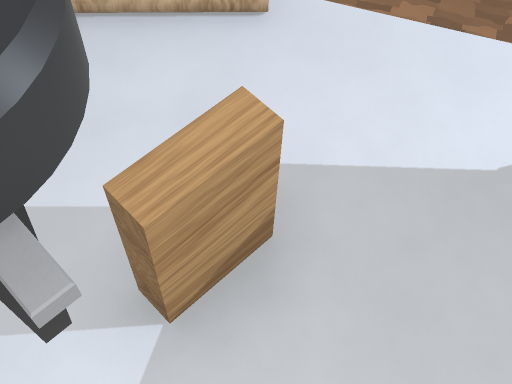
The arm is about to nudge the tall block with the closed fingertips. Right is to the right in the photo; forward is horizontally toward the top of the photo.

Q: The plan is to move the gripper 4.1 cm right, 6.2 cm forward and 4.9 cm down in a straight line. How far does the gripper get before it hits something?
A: About 4.2 cm
